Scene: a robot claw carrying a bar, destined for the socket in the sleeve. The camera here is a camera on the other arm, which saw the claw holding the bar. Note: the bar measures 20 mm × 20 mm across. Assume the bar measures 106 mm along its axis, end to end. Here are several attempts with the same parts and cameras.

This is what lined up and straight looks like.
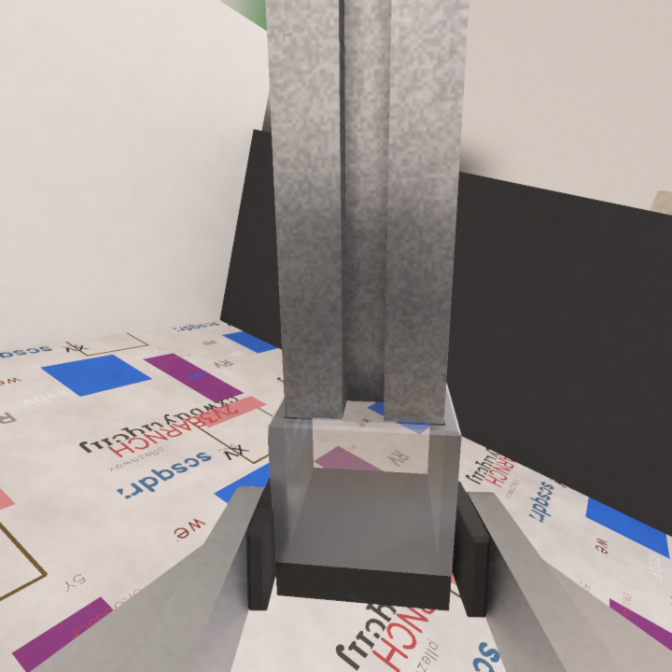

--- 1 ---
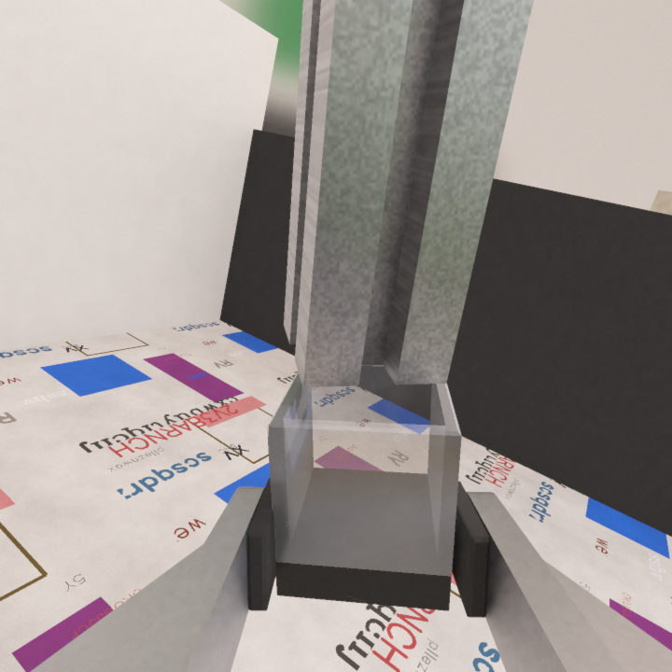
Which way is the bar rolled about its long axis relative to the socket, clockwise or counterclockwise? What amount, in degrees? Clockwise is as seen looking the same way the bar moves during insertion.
20° counterclockwise

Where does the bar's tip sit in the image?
(357, 351)

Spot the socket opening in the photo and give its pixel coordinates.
(367, 390)

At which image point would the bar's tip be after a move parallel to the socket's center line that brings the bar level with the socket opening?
(357, 380)

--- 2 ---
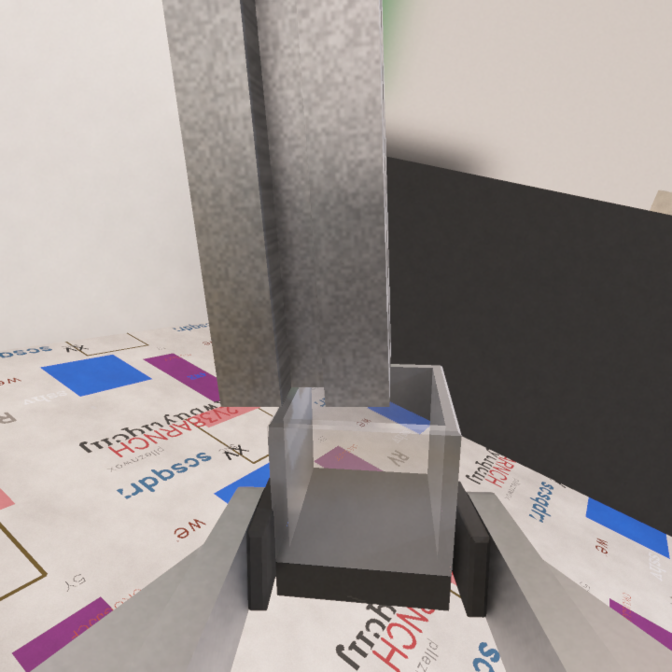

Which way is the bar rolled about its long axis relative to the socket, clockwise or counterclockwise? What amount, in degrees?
0°

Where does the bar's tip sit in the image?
(316, 374)

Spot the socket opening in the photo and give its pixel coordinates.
(367, 390)

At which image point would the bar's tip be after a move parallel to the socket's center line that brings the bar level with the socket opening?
(317, 400)

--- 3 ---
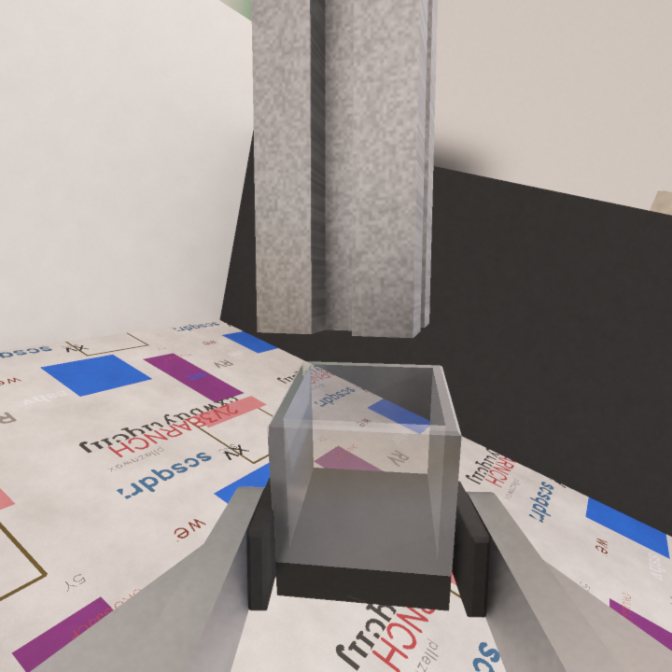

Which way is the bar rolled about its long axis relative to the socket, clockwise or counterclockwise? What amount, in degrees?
10° clockwise

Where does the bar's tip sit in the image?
(351, 327)

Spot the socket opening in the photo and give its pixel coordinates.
(367, 390)

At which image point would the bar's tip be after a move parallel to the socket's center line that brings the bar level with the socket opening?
(352, 386)

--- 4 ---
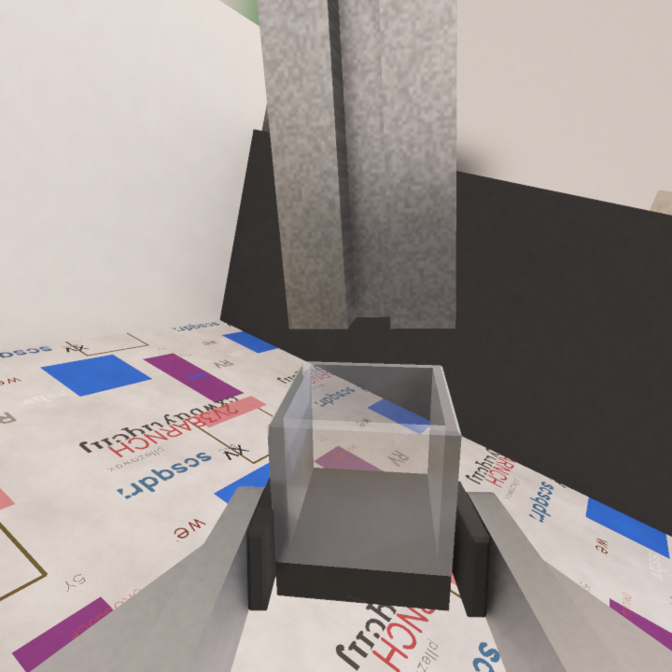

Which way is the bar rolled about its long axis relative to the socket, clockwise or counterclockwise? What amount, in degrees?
6° clockwise

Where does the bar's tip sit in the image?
(380, 309)

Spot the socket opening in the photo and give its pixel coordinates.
(367, 390)

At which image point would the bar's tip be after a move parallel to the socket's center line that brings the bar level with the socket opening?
(379, 389)

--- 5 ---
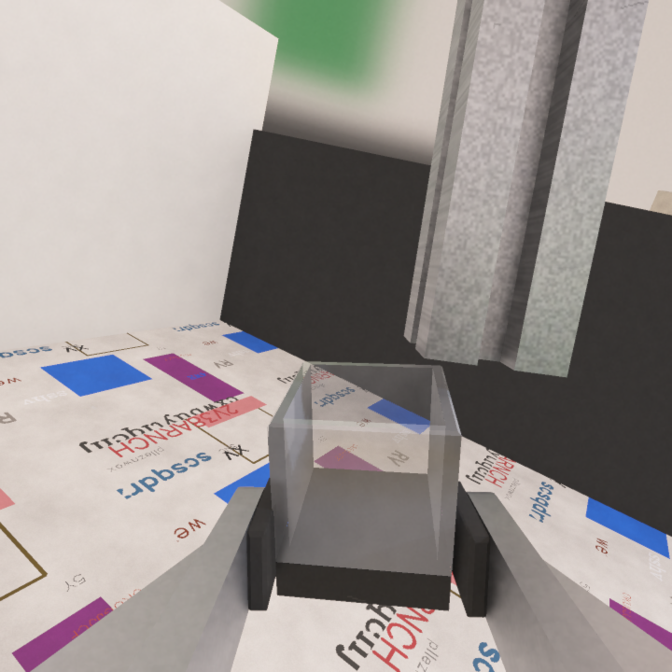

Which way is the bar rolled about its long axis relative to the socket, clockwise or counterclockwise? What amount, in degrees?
6° counterclockwise

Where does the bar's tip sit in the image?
(474, 353)

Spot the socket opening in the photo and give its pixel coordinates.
(367, 390)

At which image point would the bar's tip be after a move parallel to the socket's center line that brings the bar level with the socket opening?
(473, 371)

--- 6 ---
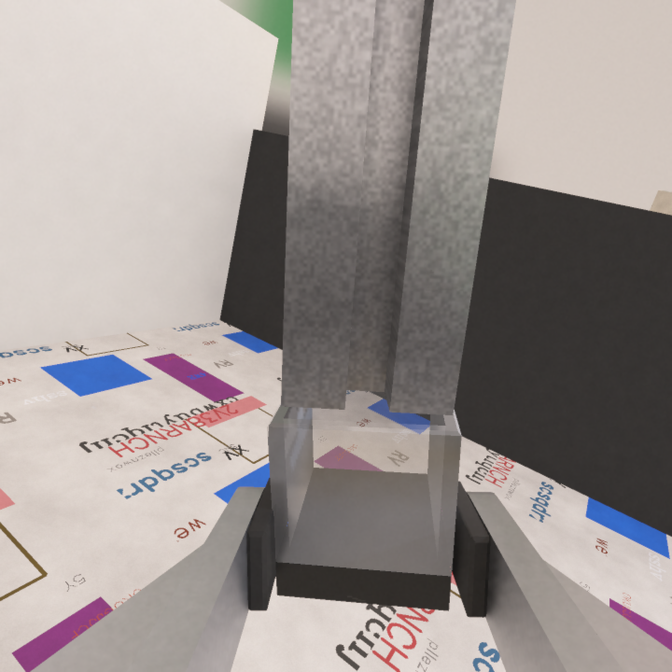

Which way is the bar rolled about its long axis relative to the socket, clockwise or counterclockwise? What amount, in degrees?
8° counterclockwise

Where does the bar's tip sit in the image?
(361, 377)

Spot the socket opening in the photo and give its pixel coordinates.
(367, 390)

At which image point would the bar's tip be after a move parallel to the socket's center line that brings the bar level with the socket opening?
(361, 401)

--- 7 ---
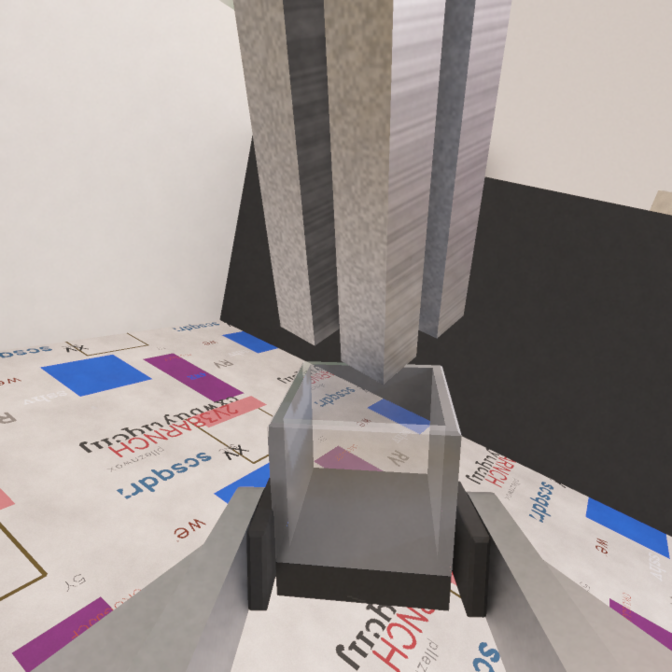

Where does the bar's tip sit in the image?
(372, 320)

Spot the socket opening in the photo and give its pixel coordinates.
(367, 390)

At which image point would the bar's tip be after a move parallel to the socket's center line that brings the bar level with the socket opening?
(371, 373)
